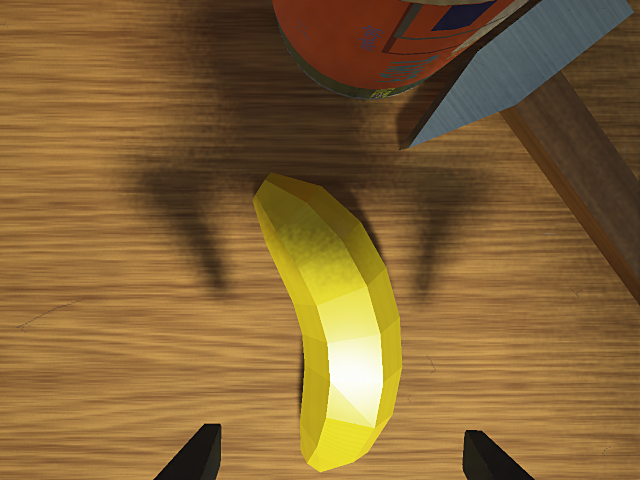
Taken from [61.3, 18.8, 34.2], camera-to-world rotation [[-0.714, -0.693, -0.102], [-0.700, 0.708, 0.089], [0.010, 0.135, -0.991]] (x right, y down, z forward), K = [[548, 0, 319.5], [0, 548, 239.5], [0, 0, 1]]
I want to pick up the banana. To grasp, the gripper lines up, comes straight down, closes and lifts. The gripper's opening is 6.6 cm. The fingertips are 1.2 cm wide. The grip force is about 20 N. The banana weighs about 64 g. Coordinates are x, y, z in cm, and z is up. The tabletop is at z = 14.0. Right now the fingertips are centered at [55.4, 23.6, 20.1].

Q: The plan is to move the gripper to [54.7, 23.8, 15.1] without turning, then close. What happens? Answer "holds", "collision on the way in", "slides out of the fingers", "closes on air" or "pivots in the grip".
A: holds
